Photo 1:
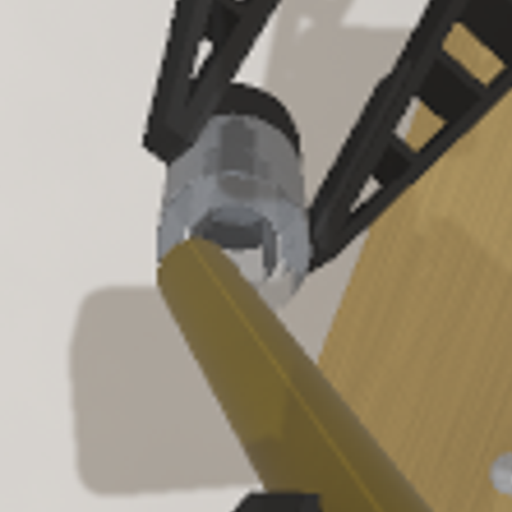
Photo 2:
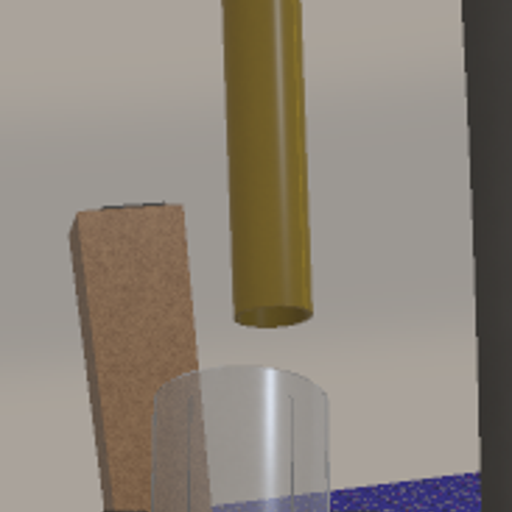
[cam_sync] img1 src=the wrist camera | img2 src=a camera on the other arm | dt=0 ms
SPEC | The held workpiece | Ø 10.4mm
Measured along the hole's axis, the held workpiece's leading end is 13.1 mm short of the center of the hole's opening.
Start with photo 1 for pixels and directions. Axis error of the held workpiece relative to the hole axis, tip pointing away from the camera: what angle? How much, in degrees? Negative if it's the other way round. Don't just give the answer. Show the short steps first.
Tip at (196, 277)
50 mm back along its center line: (260, 375)
If it were straight, that would be at (182, 444)
The difference has a component of 68.8 px towards the camera
At about 8.69 px/mm, that's 68.8 / 8.69 = 7.9 mm
Its rear end leans asin(7.9 / 50) = 9° that way, so its tip points away from the camera
=> 9

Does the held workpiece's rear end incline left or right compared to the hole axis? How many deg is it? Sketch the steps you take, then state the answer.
Tip at (196, 277)
50 mm back along its center line: (260, 375)
If it were straight, that would be at (182, 444)
The difference has a component of 74.3 px right
At about 9.6 px/mm, that's 74.3 / 9.6 = 7.7 mm
Its rear end leans asin(7.7 / 50) = 9° that way, so its tip points left
=> 9 deg right

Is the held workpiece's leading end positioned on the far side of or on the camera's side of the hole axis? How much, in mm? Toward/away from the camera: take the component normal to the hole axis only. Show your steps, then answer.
Photo 1: tip at (196, 277), hole at (233, 249)
Photo 2: tip at (273, 317), hole at (240, 402)
Let g be the gap along the axis, d the offset away from photo 1's camera, and s the offset to the right in photo 1
s ≈ -4.9 mm
In photo 1 it looks 3.9 mm out along the axis: 0.33 g + 0.94 d + 0.03 s = 3.9
In photo 2 it looks 11.0 mm out along the axis: 0.92 g - 0.33 d + 0.22 s = 11.0
Solving: g = 13.0 mm, d = -0.3 mm
=> 0.3 mm to the camera's side
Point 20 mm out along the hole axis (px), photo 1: (232, 301)
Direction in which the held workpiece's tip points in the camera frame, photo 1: [-0.26, -0.40, 0.88]
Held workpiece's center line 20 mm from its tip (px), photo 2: (267, 165)
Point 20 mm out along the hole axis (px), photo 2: (241, 259)
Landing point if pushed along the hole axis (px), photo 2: (273, 410)
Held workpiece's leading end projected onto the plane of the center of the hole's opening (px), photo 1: (198, 244)

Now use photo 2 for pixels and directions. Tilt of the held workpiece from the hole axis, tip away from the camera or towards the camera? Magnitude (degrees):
13 deg away

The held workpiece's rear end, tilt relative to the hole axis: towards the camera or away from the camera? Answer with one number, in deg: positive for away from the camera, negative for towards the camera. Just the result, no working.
-13
